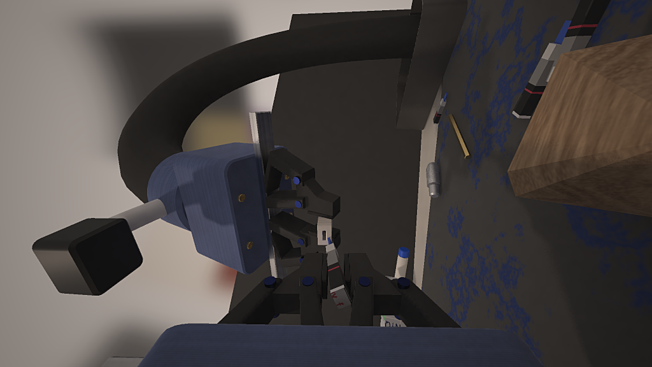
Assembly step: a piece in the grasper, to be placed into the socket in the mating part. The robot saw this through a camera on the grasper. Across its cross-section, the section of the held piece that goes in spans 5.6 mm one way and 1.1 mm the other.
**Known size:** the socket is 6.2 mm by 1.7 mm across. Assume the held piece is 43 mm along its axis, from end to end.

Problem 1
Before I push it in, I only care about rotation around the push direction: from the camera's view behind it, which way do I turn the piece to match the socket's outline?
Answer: Clockwise
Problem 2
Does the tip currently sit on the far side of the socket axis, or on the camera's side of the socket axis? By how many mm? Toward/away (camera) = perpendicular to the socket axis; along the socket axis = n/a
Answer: far side, 3.2 mm
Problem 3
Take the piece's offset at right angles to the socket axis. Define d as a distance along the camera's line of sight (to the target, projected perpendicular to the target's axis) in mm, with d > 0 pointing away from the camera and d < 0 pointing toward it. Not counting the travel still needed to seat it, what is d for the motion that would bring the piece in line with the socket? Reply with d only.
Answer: -3.2
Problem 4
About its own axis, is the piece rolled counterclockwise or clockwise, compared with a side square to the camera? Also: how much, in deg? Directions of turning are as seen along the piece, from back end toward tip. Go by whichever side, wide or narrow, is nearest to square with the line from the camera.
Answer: Unclear from this view: probably between 3° counterclockwise and 31° counterclockwise. A closer look or another angle would help.
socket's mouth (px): (324,235)
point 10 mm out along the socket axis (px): (323,246)
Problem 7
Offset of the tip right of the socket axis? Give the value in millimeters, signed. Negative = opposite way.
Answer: 3.4
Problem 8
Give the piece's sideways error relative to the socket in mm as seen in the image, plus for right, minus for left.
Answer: +3.4 mm
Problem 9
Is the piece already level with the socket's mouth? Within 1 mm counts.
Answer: yes
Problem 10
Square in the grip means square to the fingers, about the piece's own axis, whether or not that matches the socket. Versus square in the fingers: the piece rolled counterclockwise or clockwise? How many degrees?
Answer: Can't tell exactly from this view: probably between 12° counterclockwise and 40° counterclockwise. A closer look or another angle would help.
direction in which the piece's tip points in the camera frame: [-0.08, -0.24, 0.97]
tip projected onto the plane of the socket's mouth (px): (330,240)
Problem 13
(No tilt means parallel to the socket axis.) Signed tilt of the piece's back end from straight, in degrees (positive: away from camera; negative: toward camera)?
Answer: -7°
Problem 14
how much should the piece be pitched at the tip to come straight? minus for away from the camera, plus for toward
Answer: +7°
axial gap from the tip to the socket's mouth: 0.4 mm
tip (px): (330,241)
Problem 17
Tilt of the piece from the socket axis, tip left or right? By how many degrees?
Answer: left, 6°
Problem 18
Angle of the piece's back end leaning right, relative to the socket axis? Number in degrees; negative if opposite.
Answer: 6
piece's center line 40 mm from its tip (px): (340,293)
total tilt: 9°
